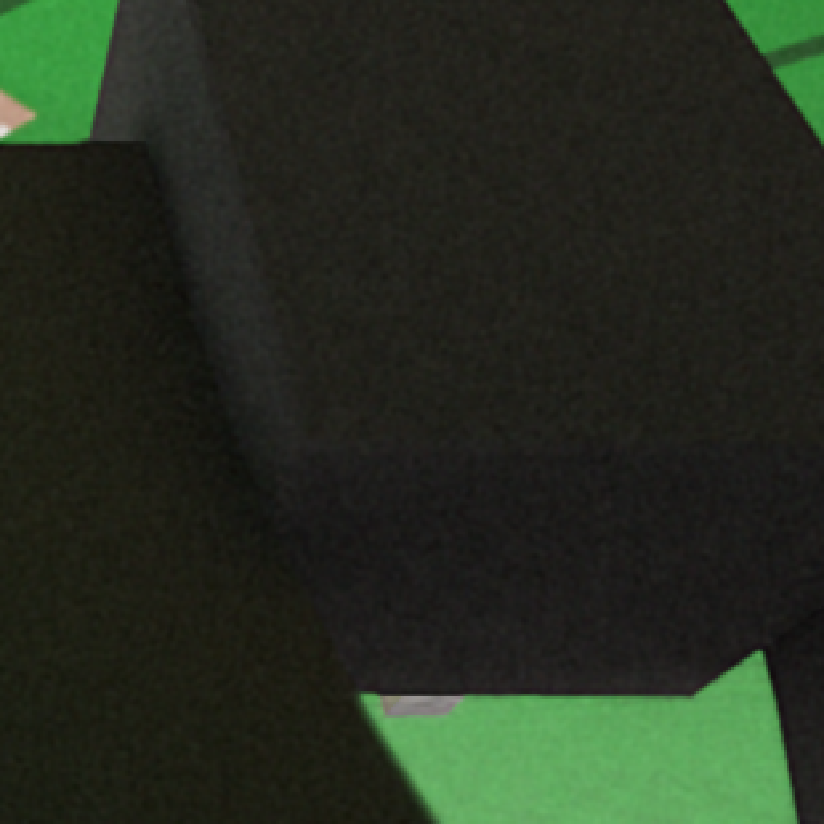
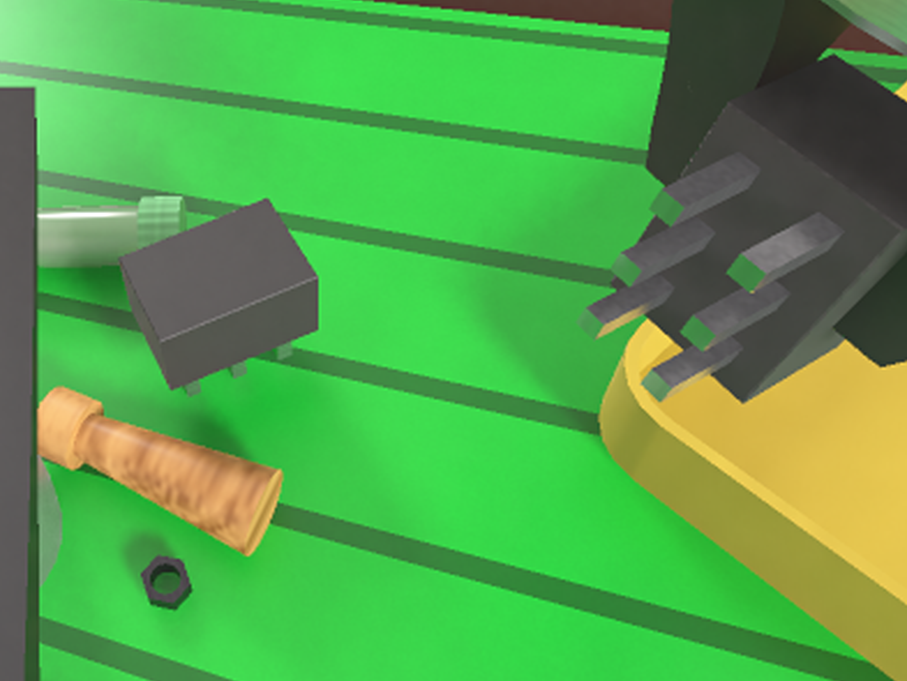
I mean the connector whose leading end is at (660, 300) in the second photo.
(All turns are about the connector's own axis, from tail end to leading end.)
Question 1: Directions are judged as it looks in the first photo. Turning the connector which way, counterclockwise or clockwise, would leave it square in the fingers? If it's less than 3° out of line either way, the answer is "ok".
ok
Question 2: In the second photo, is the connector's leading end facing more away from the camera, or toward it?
toward
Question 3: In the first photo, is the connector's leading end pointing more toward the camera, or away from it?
away
